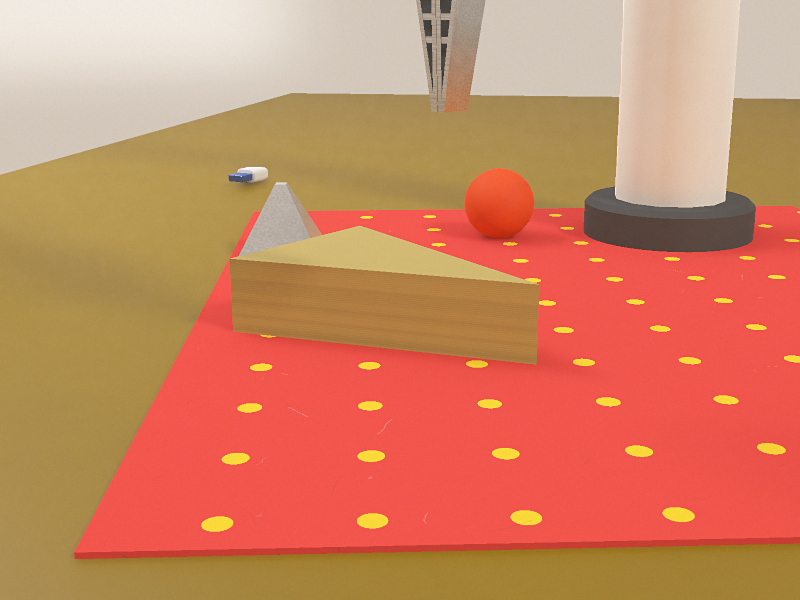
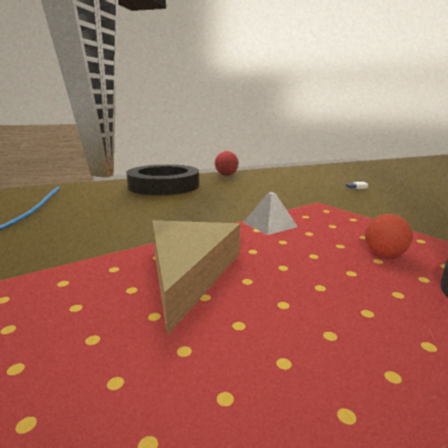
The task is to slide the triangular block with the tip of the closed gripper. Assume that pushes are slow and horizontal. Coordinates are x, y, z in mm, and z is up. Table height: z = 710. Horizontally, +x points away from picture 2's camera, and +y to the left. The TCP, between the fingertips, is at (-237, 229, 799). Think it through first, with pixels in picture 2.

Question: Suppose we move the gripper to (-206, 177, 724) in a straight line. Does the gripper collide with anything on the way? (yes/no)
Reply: Path of the gripper's tip: (102, 175) to (205, 274)
Height above the table: 89 mm to 14 mm
After 77 mm, a finger hits the triangular block at (197, 257).
Answer: yes
